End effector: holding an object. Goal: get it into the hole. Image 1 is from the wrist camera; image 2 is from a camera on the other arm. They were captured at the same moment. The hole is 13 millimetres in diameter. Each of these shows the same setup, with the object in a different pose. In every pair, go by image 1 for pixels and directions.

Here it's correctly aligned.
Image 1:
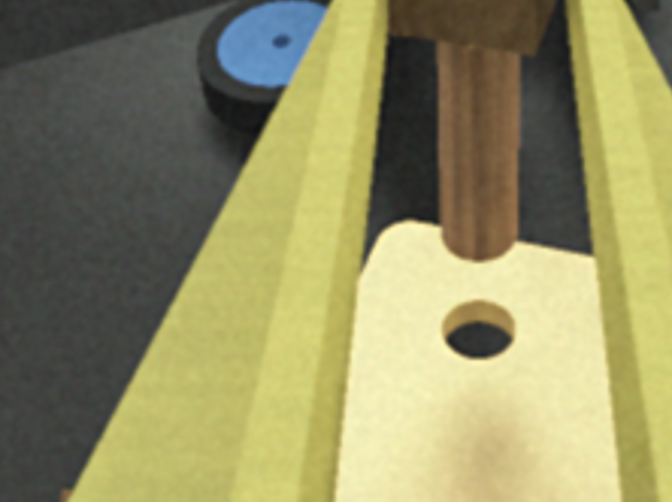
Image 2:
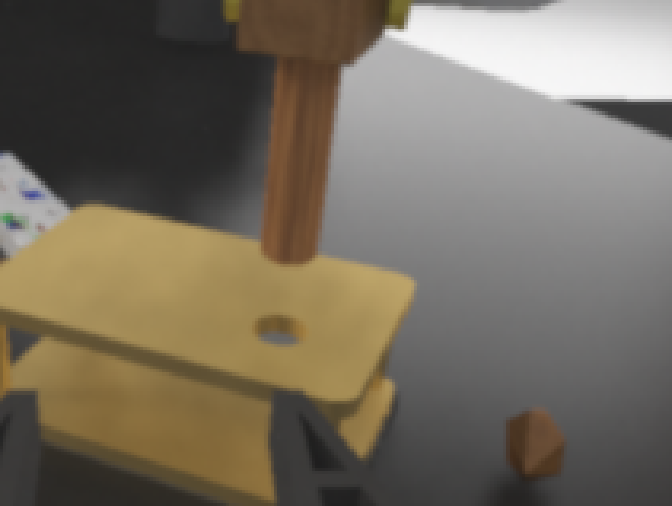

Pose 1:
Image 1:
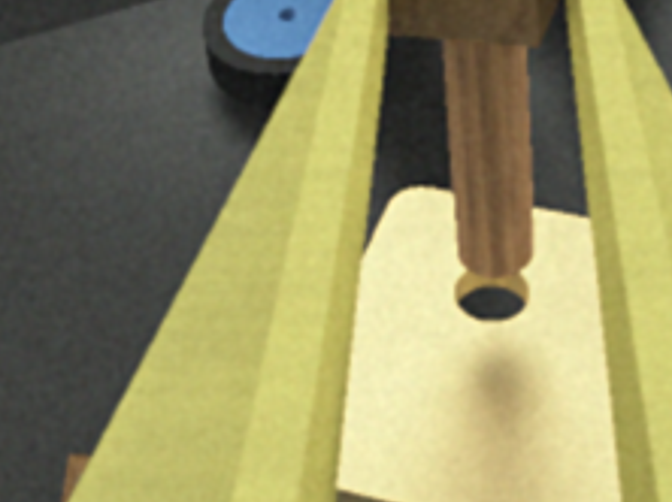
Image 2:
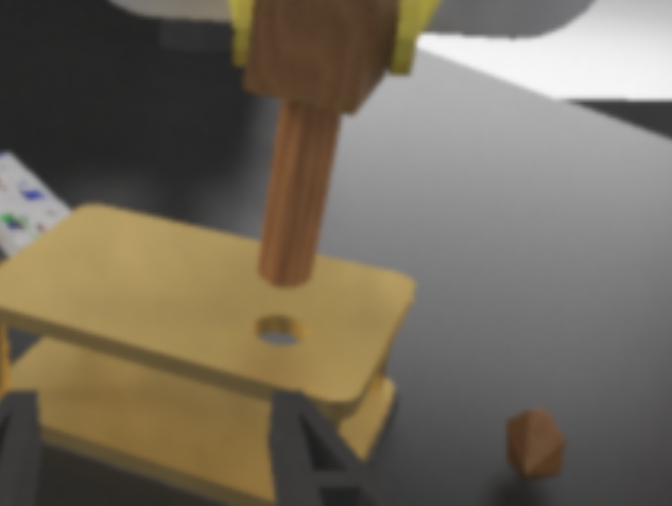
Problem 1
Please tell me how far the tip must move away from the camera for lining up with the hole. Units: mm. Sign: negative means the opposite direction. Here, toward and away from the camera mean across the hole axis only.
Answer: 4

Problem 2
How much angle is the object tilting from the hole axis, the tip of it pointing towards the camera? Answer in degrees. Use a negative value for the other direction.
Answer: 5

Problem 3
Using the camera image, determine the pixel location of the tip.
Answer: x=496, y=257

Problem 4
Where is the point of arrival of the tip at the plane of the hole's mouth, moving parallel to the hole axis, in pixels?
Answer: x=495, y=312

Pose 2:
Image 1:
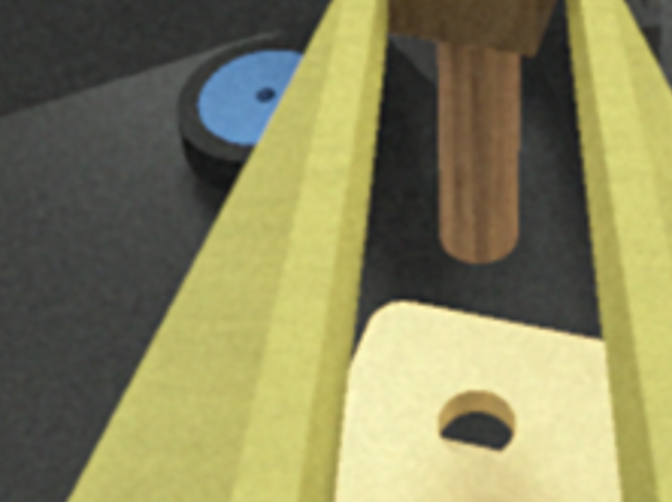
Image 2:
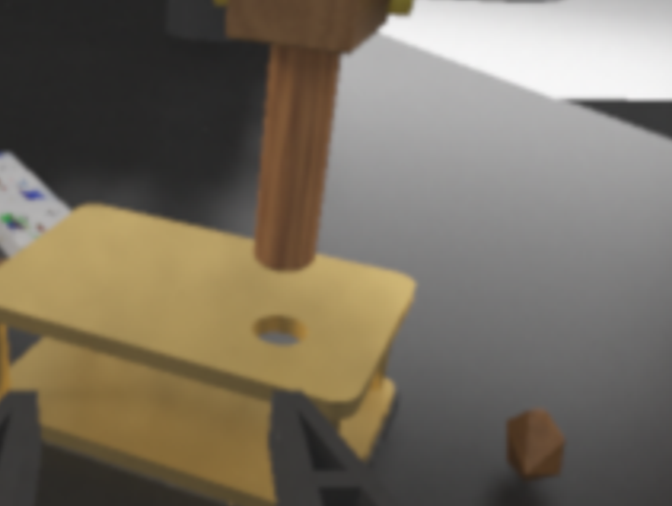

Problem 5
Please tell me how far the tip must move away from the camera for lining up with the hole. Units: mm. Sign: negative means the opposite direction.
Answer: -14

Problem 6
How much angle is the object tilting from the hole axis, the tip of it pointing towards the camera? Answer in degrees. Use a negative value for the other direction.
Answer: 0

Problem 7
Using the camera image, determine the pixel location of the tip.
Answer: x=478, y=240

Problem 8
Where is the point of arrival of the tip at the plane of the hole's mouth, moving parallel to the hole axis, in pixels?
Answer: x=478, y=354
